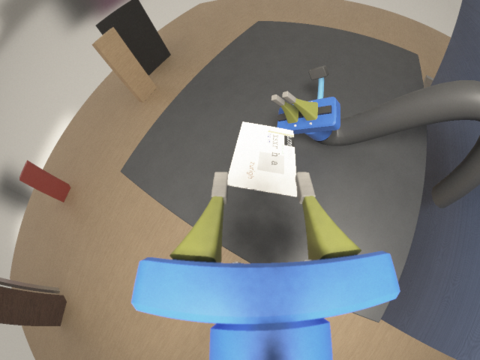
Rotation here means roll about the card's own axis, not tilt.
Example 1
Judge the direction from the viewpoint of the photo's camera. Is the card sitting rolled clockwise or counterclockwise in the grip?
clockwise
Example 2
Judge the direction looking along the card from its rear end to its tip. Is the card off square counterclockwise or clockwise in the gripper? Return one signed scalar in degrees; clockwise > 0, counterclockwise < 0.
6
